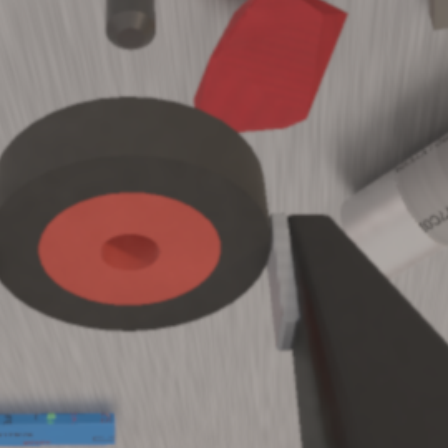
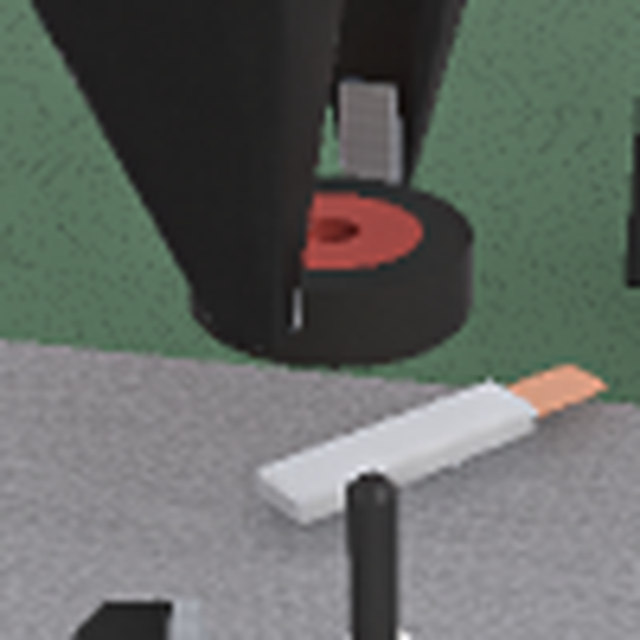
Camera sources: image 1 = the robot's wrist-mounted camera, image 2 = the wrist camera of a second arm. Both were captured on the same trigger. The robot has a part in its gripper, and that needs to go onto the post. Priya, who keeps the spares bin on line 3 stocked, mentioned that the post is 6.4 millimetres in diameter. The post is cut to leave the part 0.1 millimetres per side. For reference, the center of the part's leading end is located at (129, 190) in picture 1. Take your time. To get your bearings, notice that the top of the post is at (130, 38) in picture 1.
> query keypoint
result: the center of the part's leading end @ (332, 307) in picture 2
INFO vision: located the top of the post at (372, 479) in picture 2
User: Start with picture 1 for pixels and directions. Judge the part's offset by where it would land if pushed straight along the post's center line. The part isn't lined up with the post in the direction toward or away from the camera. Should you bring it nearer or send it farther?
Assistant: Nearer
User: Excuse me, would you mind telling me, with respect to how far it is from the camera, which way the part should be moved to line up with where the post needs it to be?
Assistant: Nearer the camera
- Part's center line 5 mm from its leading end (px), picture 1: (129, 223)
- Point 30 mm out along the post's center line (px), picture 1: (133, 223)
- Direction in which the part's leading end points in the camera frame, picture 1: [-0.04, -0.79, 0.62]
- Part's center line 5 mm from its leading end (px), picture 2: (331, 265)
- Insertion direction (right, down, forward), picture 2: [-0.05, 0.80, 0.60]
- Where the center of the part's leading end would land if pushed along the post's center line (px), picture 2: (337, 471)
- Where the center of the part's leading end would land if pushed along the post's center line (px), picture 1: (127, 65)
